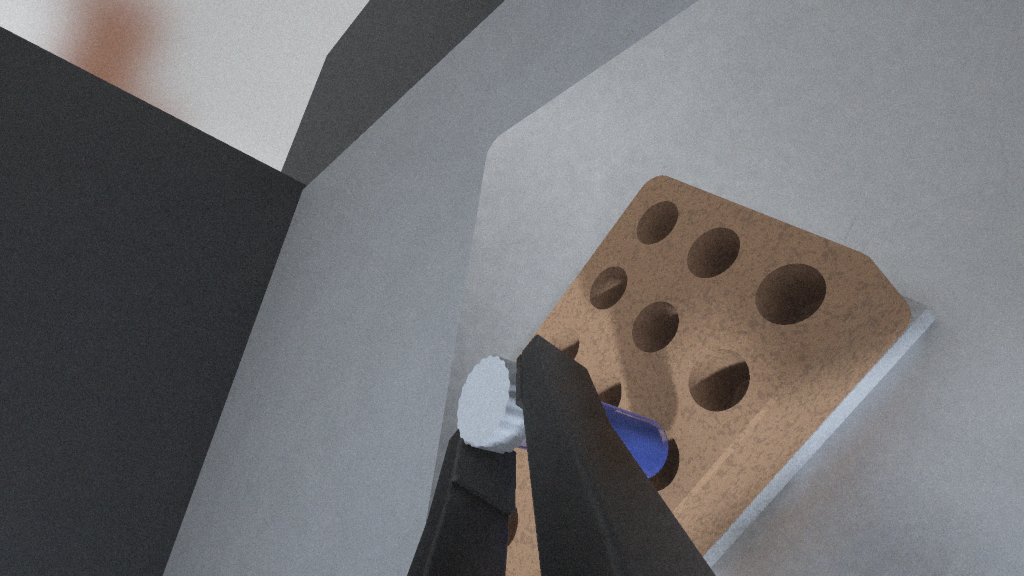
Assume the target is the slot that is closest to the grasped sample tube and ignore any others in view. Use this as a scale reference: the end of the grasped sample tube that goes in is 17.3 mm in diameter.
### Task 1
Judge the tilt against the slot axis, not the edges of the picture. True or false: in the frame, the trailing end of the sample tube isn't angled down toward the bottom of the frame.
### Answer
False

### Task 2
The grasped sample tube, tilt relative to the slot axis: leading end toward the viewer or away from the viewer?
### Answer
toward

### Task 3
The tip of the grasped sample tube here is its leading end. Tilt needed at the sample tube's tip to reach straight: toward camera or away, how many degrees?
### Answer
Away, 2°

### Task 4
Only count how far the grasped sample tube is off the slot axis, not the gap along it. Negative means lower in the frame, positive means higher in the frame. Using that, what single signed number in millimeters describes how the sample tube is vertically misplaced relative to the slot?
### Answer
+2.4 mm

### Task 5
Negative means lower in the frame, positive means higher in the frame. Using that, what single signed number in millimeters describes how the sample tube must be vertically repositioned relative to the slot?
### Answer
-2.4 mm

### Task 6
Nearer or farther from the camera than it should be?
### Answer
nearer

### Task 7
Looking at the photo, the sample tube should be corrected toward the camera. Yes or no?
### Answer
No
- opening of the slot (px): x=651, y=459
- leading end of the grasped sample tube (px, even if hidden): x=646, y=448
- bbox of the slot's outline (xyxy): [626, 427, 679, 491]
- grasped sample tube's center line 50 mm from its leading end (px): x=513, y=408
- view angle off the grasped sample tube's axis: 40°
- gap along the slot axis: 9.4 mm
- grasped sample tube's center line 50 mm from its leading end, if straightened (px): x=522, y=399
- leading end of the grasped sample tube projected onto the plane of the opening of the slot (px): x=664, y=455
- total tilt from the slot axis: 4°
